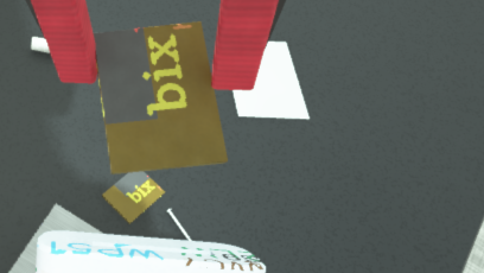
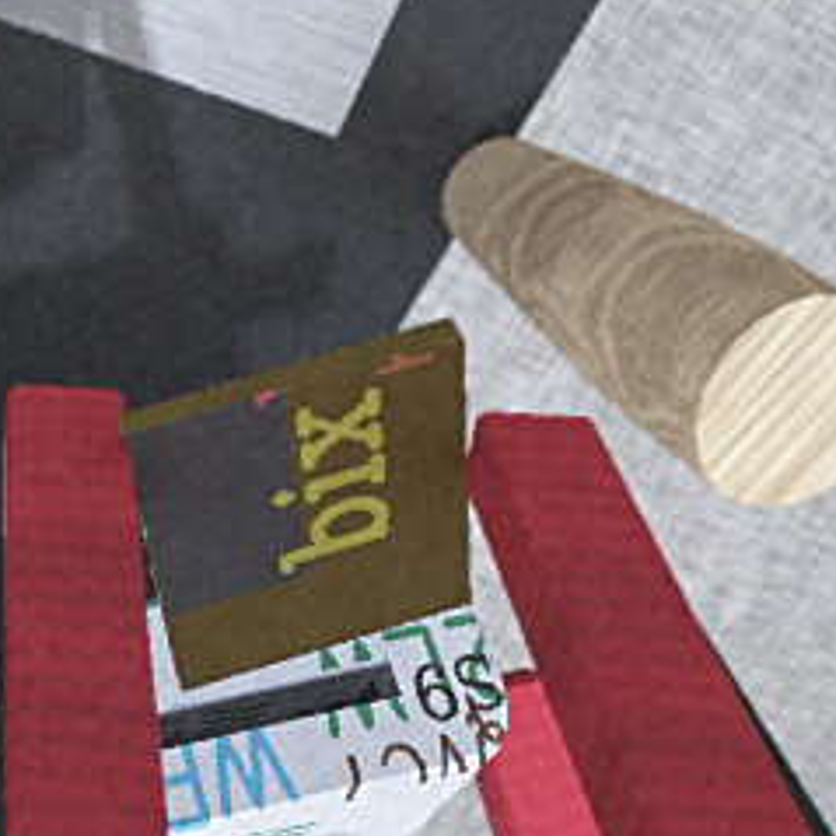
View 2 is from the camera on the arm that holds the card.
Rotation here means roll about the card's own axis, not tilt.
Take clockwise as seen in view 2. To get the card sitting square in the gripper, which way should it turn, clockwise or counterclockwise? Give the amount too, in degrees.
clockwise, 14 degrees
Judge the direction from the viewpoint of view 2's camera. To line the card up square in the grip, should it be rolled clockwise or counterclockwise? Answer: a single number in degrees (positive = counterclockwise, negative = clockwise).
-14
